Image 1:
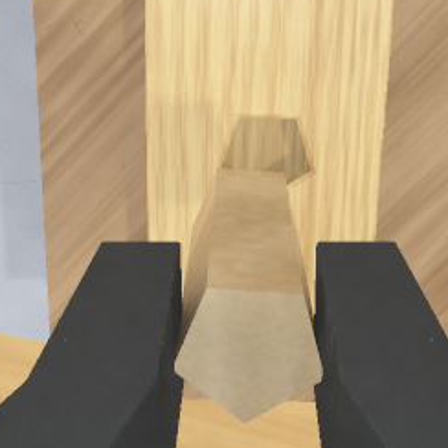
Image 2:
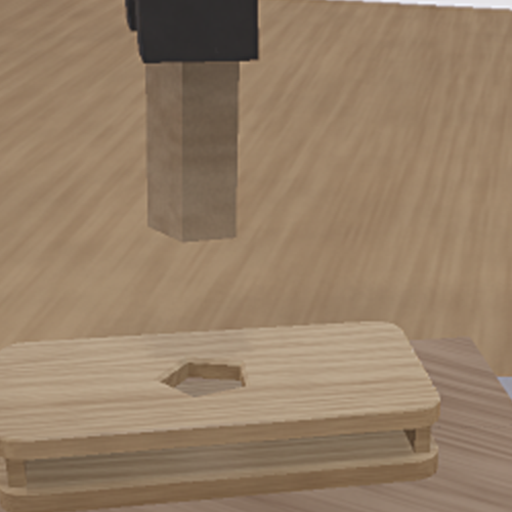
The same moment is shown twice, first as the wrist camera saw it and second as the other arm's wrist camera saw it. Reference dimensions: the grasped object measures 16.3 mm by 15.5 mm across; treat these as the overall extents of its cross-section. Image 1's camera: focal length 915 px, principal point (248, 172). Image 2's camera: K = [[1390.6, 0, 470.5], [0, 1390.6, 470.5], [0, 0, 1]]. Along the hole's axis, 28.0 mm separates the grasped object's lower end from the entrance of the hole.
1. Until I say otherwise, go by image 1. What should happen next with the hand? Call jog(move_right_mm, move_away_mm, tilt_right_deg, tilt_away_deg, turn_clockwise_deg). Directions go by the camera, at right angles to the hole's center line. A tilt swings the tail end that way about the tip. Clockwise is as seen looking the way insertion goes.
jog(3.5, 0.0, -1, 3, -3)
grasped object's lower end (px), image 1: (246, 214)
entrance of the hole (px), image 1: (266, 156)
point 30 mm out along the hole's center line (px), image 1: (270, 218)
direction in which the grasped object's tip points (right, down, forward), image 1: [-0.01, -0.28, 0.96]
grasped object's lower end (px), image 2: (195, 227)
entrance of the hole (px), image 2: (205, 375)
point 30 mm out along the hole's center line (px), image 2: (198, 223)
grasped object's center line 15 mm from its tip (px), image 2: (196, 146)
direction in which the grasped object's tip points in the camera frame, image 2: [-0.10, 0.88, 0.47]
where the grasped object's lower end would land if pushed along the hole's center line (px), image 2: (203, 368)
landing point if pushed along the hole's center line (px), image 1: (247, 156)
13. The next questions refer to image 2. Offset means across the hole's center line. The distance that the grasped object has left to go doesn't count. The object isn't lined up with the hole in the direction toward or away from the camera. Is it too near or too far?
Too far
